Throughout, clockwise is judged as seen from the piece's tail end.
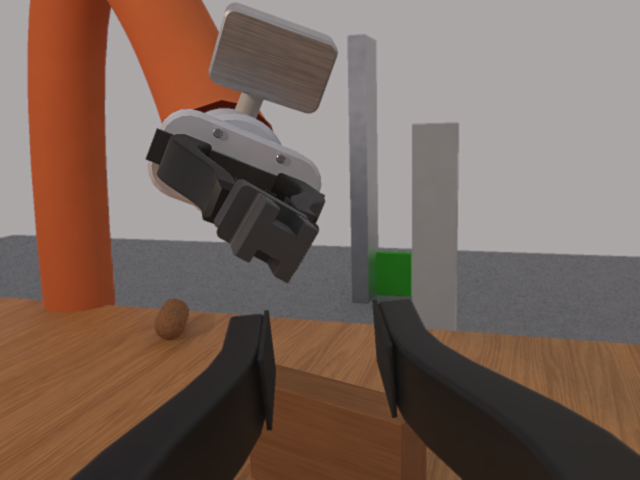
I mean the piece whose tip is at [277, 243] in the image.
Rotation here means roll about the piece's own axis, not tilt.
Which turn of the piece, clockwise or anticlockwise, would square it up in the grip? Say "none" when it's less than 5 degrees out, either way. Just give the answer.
Clockwise

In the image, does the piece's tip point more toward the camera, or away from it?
Toward
